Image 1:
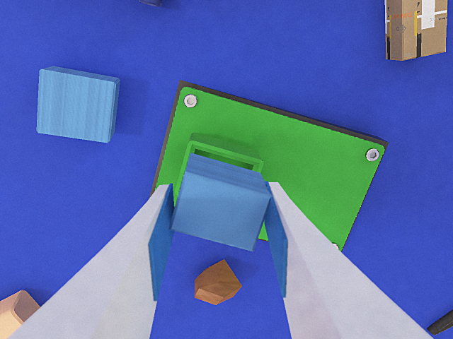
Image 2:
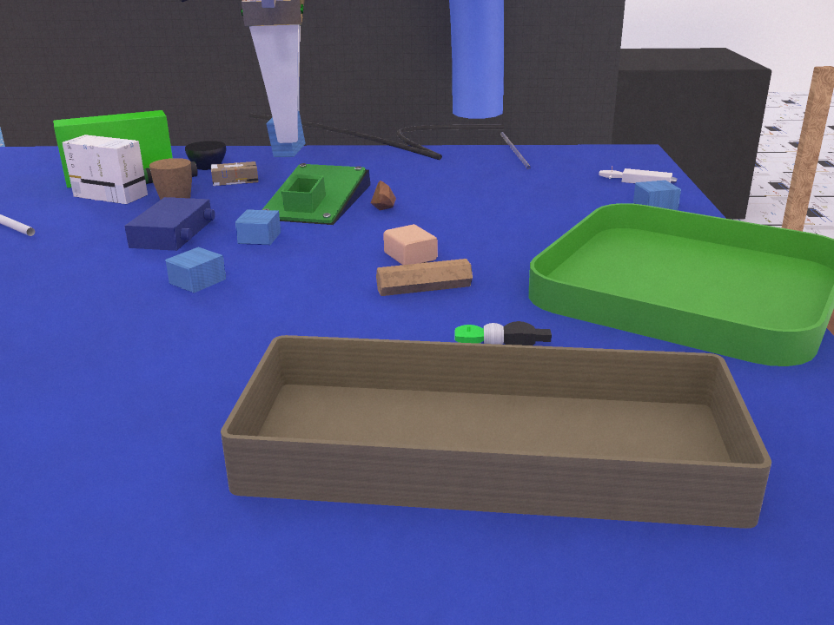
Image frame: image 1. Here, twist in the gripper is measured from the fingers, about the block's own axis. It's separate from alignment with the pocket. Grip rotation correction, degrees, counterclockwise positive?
+18°
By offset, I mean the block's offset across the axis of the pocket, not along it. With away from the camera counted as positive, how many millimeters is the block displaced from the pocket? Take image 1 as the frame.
-6.6 mm
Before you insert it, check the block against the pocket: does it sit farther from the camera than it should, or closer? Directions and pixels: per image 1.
Closer
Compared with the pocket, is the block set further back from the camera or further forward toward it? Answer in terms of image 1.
Further forward
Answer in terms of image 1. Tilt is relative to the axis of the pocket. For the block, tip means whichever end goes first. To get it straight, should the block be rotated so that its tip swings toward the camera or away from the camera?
Toward the camera
